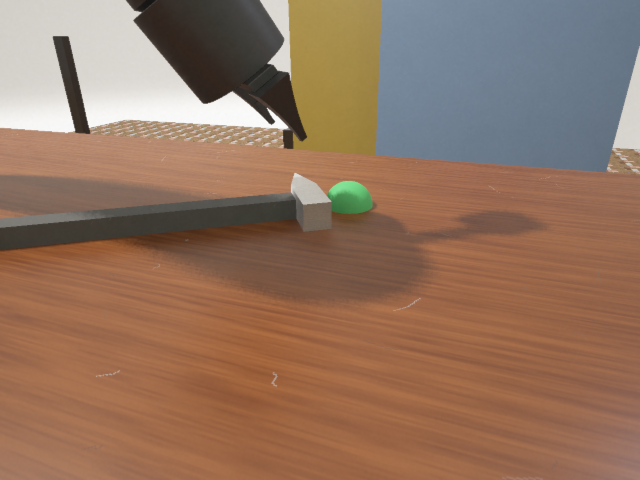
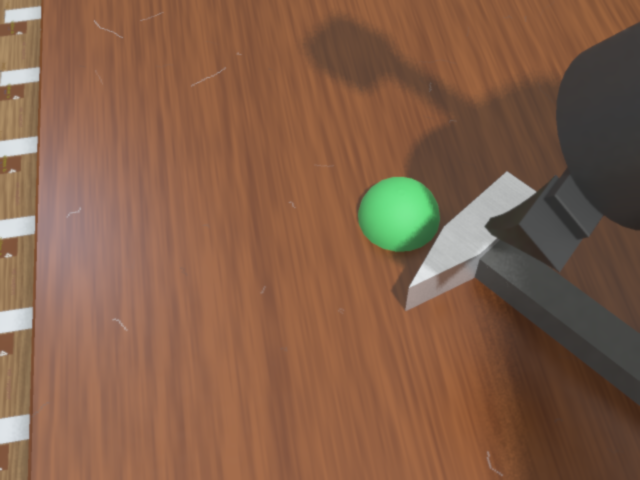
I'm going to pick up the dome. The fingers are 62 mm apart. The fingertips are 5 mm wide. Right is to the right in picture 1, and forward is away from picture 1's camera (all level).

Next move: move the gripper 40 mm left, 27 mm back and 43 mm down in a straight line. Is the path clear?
Yes
